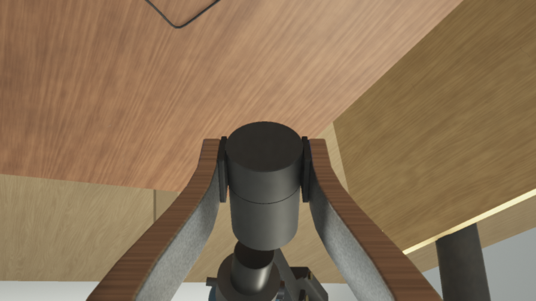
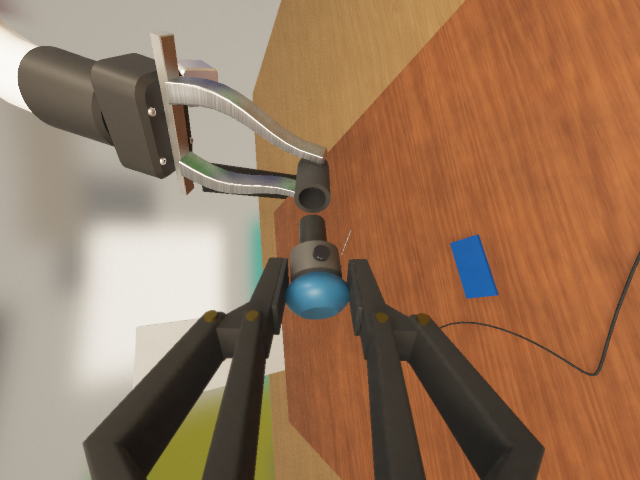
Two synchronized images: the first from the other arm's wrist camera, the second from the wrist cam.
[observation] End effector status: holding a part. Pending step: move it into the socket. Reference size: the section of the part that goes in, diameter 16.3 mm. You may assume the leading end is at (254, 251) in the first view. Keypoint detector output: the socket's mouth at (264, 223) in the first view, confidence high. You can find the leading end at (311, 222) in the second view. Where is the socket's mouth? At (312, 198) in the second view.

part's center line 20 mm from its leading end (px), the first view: (249, 274)

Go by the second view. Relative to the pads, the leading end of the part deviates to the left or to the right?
left

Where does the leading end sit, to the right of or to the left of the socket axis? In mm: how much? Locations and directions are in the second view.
0.2 mm right

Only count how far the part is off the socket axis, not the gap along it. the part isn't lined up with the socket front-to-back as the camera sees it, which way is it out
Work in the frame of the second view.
back, away from the camera

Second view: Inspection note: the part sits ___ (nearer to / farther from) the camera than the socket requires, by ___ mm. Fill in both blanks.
Farther from, 4.3 mm
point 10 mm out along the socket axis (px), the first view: (265, 240)

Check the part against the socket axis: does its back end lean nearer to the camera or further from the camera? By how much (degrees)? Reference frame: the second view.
9° further

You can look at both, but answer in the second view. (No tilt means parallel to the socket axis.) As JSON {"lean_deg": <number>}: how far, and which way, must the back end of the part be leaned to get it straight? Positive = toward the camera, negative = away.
{"lean_deg": 9}
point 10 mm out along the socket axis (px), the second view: (312, 208)
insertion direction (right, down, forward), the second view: [0.00, -0.73, 0.69]
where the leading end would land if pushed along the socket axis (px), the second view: (312, 204)
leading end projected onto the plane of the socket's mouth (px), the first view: (253, 221)
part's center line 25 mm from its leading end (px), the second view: (314, 257)

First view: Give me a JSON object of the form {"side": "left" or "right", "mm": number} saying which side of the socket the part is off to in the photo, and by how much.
{"side": "left", "mm": 4.1}

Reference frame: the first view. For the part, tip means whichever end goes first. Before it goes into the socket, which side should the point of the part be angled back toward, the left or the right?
It should be angled back toward the left.

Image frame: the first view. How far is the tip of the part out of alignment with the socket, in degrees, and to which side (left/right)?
7 degrees, right
